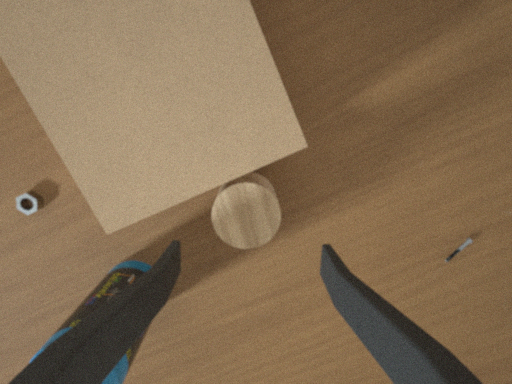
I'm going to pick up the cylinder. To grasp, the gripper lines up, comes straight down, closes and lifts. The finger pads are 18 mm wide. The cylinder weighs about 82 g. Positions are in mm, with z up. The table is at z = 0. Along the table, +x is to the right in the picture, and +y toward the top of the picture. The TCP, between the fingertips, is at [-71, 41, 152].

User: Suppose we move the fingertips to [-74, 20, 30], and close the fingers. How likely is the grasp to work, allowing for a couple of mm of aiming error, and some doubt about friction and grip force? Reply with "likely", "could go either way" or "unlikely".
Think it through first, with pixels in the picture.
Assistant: Open fingertips: [206, 218] and [287, 220]
Their height above the table: 30 mm
Way in: clear.
The fingers overlap it by 20 mm from their tips.
Width at the pads: 58 mm
Once gripped, the pads press on it head-on.
Weight: about 82 g
Center of mass: [246, 208], 10 mm horizontally from the middle of where it's gripped
The pads can hold that.
Answer: likely
